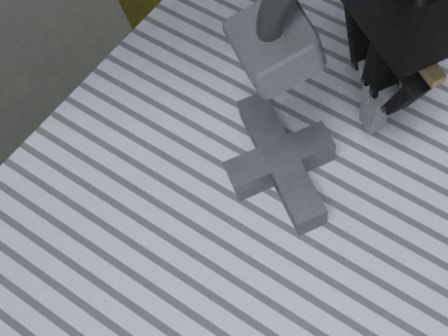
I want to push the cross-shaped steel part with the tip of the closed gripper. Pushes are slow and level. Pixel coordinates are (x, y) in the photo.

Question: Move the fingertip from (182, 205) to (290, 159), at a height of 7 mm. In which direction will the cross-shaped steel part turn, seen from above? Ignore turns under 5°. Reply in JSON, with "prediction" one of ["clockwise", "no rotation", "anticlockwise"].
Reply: {"prediction": "no rotation"}
